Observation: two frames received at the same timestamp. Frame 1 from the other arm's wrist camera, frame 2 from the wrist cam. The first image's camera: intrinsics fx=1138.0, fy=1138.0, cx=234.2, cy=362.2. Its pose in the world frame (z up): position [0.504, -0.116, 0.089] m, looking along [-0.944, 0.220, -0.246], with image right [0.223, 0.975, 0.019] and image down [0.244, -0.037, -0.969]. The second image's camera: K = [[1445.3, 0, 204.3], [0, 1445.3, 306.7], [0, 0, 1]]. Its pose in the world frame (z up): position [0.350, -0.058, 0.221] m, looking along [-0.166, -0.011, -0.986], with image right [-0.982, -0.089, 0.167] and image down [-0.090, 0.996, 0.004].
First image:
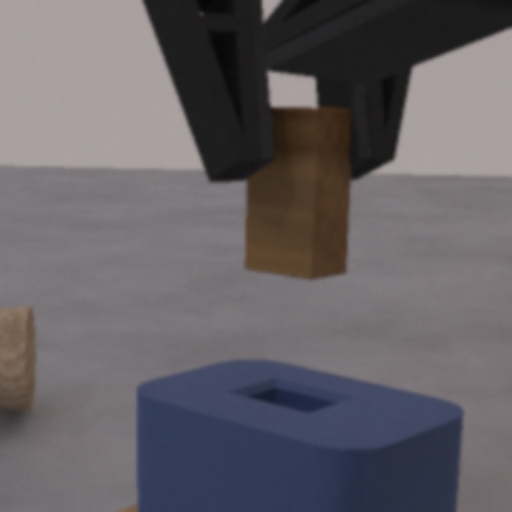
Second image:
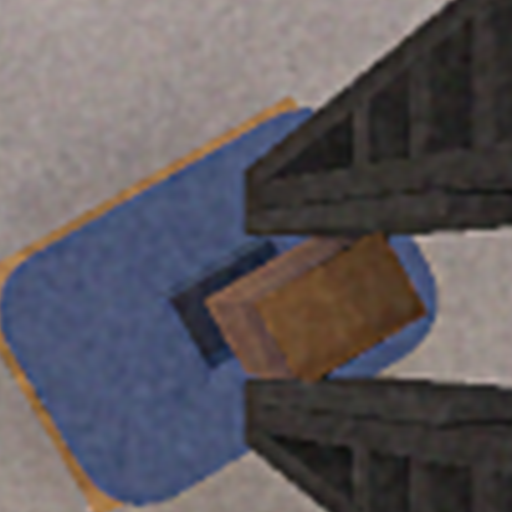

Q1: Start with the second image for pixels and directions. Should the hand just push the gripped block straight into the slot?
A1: Yes. It's lined up and straight, so push it straight in.
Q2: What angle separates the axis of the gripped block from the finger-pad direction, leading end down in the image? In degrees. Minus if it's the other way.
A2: -0.6
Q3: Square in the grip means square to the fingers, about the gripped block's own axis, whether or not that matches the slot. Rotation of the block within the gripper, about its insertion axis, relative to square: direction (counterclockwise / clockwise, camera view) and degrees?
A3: counterclockwise, 30.2°
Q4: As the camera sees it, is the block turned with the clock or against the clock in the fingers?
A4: against
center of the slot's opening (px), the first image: (291, 394)
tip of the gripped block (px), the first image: (295, 271)
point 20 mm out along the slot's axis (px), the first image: (294, 285)
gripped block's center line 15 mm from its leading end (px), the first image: (298, 185)
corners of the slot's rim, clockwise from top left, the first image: (237, 392), (276, 380), (345, 397), (307, 410)
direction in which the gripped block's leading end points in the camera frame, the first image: [-0.02, 0.97, 0.24]
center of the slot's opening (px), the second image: (242, 305)
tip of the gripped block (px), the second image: (279, 305)
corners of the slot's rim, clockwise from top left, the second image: (170, 299), (273, 238), (313, 310), (211, 371)
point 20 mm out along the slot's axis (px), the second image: (274, 305)
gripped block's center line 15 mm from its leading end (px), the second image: (310, 306)
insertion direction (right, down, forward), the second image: [-0.17, 0.00, 0.99]
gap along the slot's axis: 22 mm
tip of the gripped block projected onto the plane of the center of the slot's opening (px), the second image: (242, 304)
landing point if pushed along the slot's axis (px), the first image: (291, 394)
